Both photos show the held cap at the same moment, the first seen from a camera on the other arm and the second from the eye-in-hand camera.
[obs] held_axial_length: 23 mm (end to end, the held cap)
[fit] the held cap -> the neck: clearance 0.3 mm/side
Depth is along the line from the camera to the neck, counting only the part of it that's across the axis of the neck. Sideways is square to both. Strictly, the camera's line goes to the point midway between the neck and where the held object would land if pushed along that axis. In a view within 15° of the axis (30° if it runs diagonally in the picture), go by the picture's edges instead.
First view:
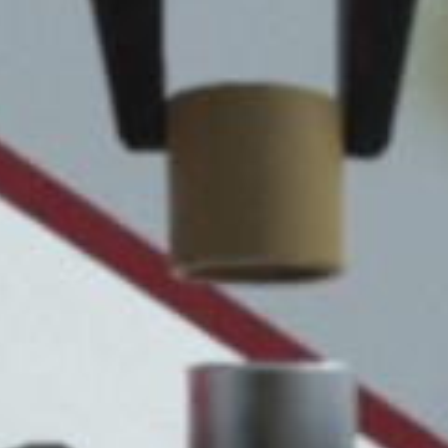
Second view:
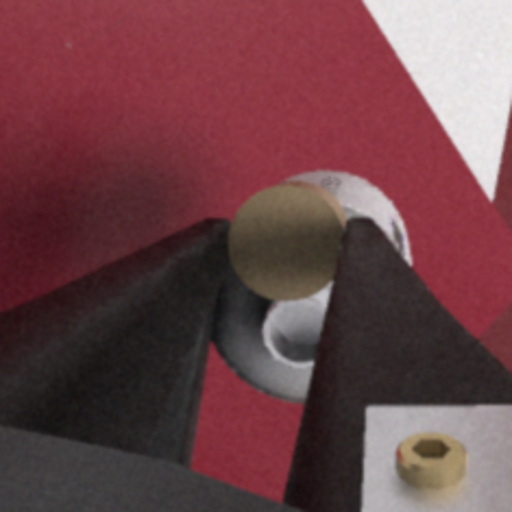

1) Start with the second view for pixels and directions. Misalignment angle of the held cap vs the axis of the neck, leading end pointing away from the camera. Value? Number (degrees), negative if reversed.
5
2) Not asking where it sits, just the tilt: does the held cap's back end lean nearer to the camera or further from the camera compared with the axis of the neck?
Nearer
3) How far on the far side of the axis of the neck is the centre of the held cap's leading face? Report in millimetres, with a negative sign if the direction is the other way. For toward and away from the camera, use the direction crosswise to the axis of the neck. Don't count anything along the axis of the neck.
-27
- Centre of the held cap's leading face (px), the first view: (257, 274)
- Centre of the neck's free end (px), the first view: (271, 363)
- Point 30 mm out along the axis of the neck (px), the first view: (268, 97)
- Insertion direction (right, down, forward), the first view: [0.00, 0.99, 0.11]
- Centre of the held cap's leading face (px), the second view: (298, 231)
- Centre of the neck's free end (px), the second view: (301, 333)
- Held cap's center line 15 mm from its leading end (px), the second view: (291, 239)
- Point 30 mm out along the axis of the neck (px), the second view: (287, 379)
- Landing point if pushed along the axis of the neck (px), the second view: (303, 222)
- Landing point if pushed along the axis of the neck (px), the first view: (258, 360)
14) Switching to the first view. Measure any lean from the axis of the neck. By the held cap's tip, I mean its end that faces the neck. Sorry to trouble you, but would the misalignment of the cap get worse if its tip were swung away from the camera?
No
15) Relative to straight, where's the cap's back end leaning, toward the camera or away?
It's leaning away from the camera.
